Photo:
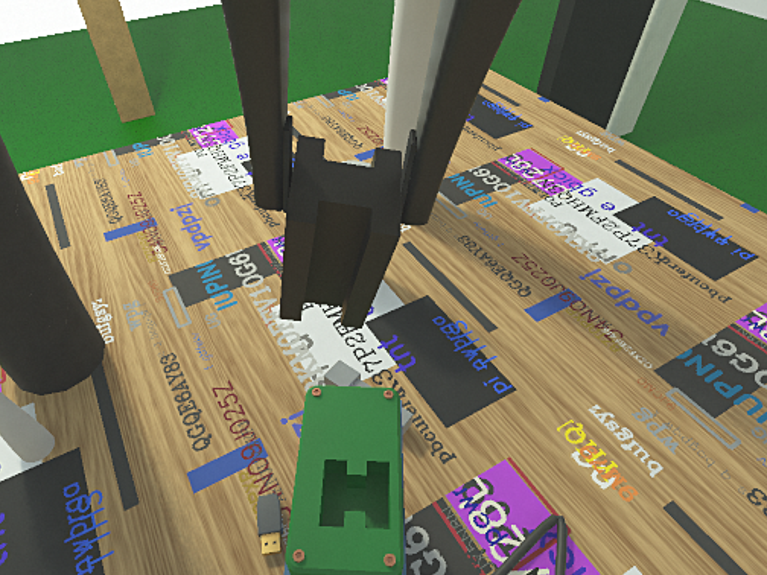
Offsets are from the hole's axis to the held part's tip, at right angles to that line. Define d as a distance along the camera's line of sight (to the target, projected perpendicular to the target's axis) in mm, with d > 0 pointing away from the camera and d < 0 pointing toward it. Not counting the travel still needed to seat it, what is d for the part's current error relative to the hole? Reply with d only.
25.3
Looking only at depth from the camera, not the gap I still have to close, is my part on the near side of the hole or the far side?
It's on the far side.
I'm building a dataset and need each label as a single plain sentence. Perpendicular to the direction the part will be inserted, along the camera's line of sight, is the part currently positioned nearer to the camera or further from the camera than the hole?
It is positioned further from the camera.
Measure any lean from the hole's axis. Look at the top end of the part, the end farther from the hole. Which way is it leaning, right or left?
Right
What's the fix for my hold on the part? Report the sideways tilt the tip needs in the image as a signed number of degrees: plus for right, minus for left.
9°
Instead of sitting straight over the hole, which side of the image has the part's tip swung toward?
Left
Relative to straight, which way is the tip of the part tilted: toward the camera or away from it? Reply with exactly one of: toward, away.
away
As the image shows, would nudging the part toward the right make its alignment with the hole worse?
No
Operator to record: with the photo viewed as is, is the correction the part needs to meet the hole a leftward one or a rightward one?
Rightward
